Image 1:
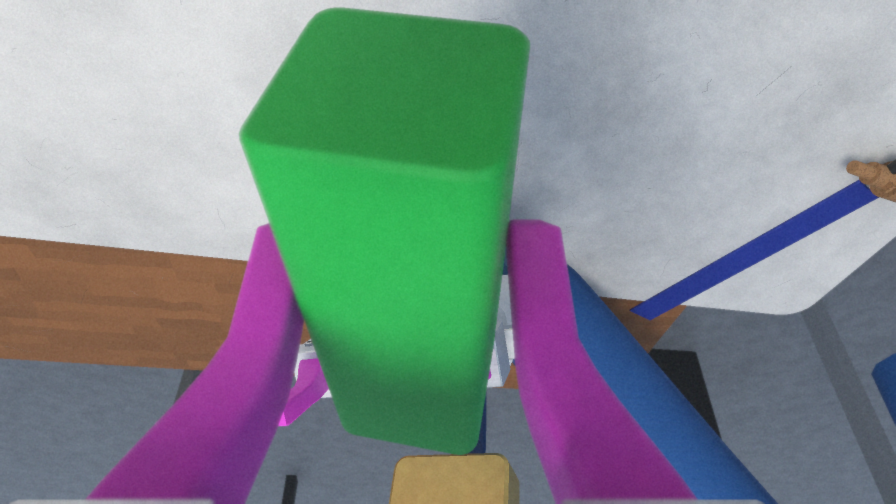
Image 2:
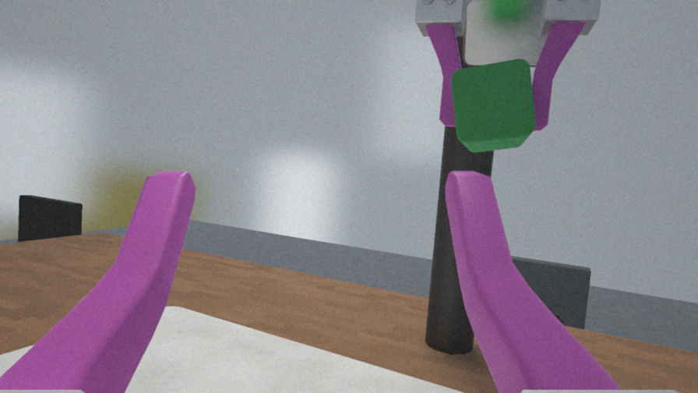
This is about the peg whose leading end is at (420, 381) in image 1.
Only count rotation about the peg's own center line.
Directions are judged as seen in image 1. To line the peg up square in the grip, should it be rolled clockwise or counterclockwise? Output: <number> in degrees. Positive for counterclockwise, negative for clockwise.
11
